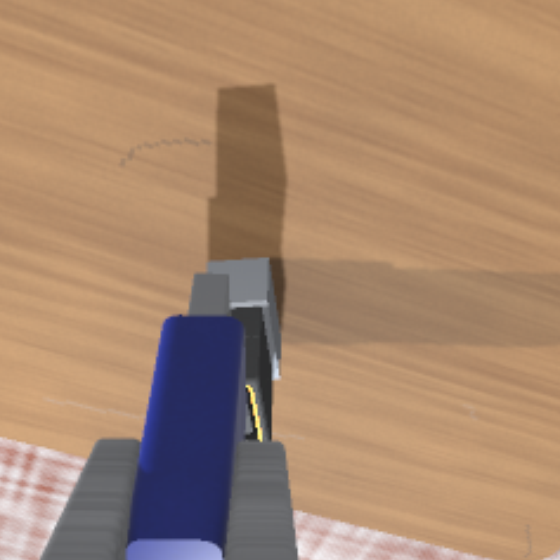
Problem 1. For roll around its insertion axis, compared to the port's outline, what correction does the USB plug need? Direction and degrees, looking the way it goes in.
Counterclockwise 6°
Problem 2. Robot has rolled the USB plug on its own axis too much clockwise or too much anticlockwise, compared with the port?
clockwise
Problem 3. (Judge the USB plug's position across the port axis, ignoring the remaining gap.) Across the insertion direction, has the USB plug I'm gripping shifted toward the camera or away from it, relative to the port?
It has shifted toward the camera.
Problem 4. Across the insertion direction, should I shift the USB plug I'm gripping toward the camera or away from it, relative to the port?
I should shift it away from the camera.
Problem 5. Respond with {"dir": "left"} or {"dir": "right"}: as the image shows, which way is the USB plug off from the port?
{"dir": "left"}
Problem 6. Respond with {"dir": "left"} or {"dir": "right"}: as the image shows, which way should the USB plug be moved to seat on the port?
{"dir": "right"}
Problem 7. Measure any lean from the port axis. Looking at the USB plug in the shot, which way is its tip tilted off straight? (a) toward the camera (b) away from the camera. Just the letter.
b
